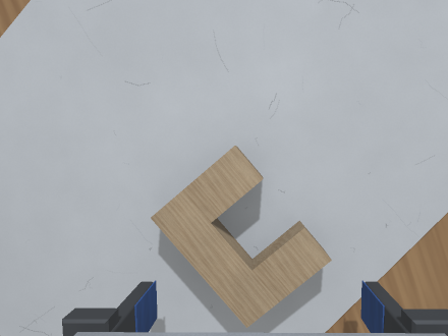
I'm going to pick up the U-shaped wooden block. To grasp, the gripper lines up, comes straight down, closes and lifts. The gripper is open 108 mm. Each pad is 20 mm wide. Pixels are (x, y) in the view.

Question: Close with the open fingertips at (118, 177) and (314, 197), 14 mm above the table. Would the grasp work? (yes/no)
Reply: yes
